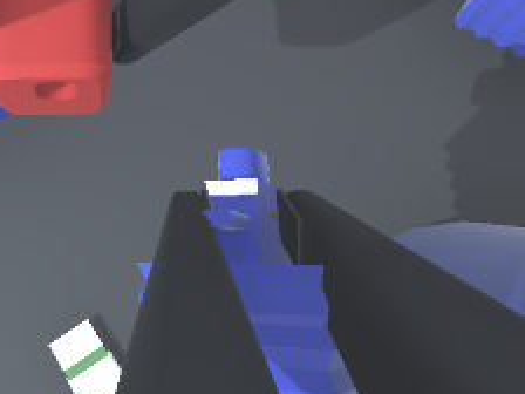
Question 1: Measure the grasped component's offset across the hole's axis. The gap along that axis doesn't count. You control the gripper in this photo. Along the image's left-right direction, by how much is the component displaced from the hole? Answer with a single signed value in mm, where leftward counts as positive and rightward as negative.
-34.2 mm
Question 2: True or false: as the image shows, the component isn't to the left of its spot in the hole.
True
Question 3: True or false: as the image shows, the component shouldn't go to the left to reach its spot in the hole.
False
